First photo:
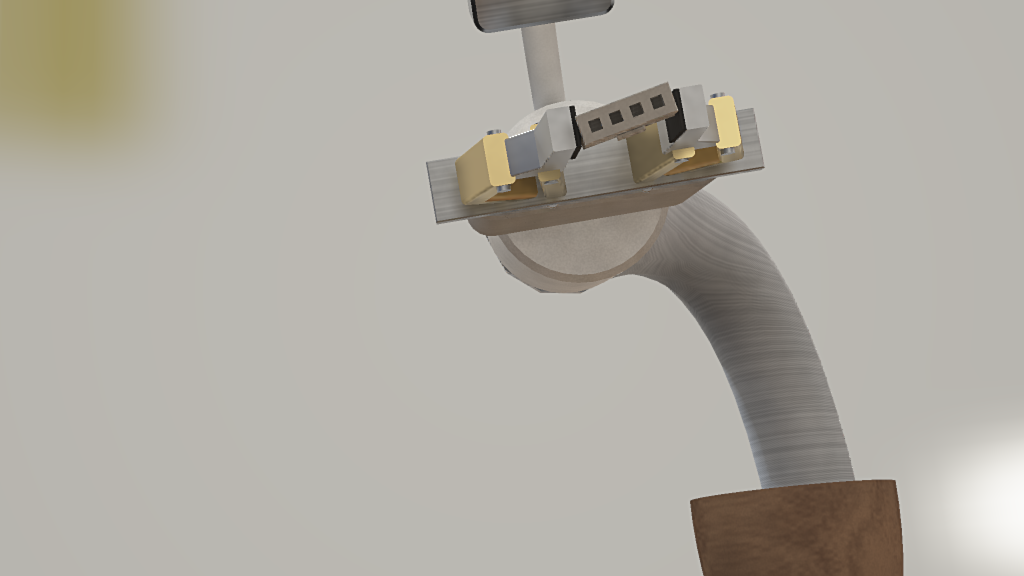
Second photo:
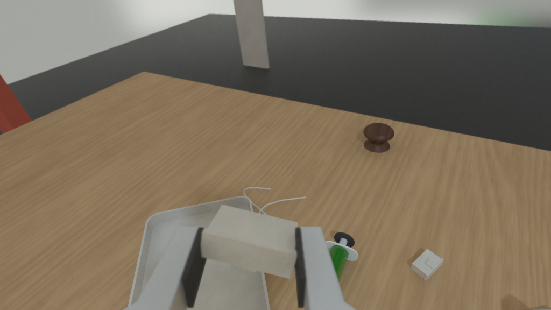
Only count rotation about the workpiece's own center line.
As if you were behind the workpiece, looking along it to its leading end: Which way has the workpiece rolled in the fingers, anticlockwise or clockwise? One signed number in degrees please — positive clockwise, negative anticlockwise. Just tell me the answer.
11
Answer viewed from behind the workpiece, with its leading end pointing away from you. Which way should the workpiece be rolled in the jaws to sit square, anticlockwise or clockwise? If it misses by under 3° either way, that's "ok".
Anticlockwise
